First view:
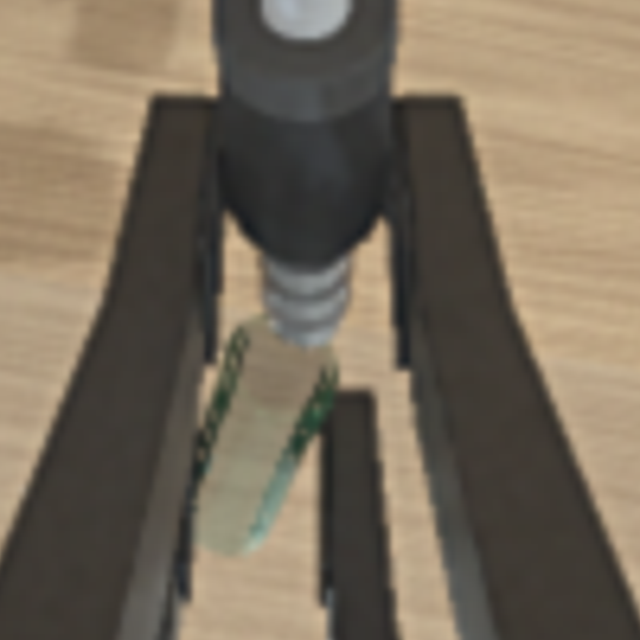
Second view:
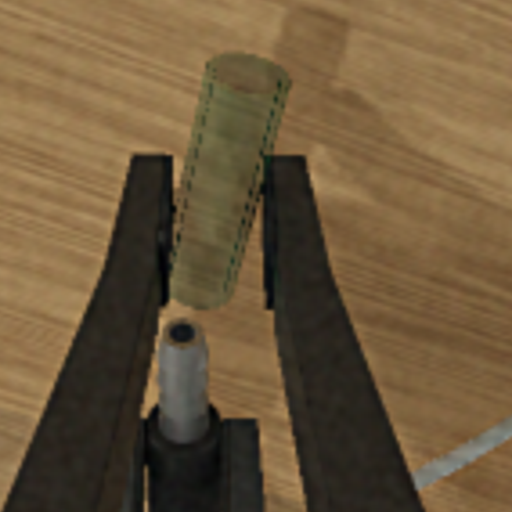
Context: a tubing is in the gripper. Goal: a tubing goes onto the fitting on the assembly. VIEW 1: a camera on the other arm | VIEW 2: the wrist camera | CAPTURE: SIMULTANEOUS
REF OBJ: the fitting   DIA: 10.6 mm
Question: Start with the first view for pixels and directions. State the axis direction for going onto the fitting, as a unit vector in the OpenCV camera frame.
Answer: [-0.05, -0.60, -0.80]

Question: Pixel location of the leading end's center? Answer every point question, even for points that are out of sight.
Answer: (282, 363)

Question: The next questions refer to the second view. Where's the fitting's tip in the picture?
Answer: (182, 333)

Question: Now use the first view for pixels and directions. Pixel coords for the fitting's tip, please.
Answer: (305, 314)

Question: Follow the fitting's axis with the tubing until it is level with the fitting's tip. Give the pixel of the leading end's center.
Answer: (280, 313)

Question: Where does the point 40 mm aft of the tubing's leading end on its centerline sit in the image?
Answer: (233, 488)

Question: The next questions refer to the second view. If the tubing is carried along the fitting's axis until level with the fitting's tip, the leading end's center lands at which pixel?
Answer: (197, 333)

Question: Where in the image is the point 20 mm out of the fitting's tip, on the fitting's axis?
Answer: (181, 255)

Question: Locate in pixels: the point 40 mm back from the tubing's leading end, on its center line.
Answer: (240, 108)

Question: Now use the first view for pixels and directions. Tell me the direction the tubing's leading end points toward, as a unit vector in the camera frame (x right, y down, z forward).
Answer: [0.13, -0.60, -0.79]

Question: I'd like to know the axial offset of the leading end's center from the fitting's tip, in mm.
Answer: 13 mm

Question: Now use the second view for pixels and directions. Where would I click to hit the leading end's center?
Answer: (197, 283)

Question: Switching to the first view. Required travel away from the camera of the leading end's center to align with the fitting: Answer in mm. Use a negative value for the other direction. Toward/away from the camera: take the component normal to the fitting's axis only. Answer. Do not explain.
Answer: 0

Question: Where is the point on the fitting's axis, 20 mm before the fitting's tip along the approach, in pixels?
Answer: (306, 388)

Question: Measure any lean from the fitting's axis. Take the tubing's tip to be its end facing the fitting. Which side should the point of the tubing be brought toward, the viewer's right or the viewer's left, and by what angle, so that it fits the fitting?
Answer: The viewer's left, 10°

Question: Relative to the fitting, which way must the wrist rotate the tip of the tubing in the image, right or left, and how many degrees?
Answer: Left, 10 degrees

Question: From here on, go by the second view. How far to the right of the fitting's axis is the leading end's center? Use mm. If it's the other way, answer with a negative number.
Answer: +3

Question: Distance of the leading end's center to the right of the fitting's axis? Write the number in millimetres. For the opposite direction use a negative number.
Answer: +3

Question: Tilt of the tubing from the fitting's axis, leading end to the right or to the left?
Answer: left

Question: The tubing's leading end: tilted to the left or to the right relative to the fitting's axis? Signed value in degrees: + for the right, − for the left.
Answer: -10
